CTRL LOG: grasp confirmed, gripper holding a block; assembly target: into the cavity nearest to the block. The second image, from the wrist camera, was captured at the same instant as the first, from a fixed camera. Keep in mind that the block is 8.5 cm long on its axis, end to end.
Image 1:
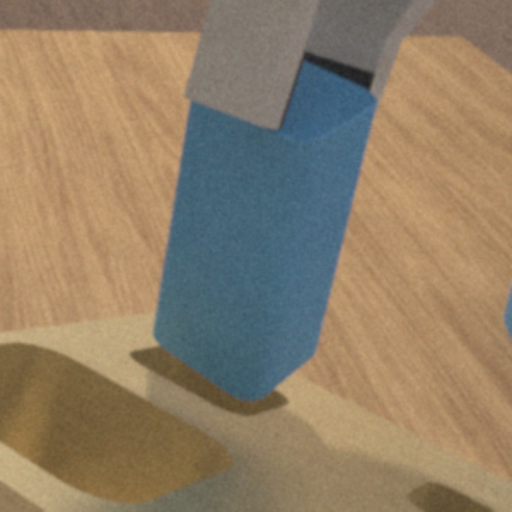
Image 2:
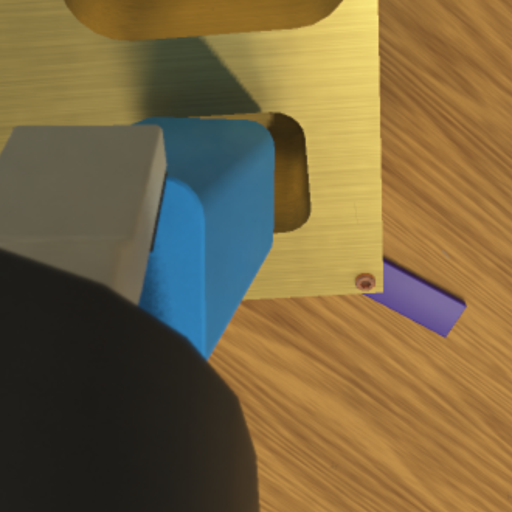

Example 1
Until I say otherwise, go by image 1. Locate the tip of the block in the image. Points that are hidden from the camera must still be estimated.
[234, 341]
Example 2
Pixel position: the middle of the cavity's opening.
[209, 377]
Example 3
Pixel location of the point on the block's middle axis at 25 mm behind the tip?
[247, 273]
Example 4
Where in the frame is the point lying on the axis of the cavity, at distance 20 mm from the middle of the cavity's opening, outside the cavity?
[229, 315]
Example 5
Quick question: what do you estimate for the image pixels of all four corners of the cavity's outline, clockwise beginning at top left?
[118, 353], [182, 341], [297, 401], [240, 419]
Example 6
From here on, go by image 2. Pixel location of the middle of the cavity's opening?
[234, 178]
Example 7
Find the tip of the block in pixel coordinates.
[202, 191]
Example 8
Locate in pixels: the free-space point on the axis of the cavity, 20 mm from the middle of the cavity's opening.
[230, 223]
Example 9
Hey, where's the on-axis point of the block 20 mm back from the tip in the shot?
[184, 206]
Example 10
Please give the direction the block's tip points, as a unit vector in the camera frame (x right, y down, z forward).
[0.13, -0.25, 0.96]
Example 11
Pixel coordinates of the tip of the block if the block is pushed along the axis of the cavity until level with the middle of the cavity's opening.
[206, 157]
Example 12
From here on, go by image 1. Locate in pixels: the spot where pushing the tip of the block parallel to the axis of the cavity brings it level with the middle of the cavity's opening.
[217, 390]
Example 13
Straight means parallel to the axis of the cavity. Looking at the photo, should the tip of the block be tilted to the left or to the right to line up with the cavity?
To the left.
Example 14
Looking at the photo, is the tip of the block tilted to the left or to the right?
To the right.
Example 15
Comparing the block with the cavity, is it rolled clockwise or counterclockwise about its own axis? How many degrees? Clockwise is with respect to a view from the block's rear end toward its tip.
4.0° clockwise
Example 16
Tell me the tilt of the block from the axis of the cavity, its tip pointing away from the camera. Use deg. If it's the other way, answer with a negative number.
26.2
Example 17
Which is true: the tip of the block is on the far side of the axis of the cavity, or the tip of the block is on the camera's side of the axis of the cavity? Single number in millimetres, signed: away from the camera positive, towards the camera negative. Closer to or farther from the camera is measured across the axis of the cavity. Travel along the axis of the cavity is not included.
-9.6
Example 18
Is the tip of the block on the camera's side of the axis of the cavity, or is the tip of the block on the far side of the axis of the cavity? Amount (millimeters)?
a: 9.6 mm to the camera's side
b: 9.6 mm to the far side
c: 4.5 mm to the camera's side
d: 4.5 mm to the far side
a
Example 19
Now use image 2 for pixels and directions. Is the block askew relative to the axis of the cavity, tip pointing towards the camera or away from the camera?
away
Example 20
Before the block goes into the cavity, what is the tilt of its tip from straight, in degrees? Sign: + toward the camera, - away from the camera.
-24.9°
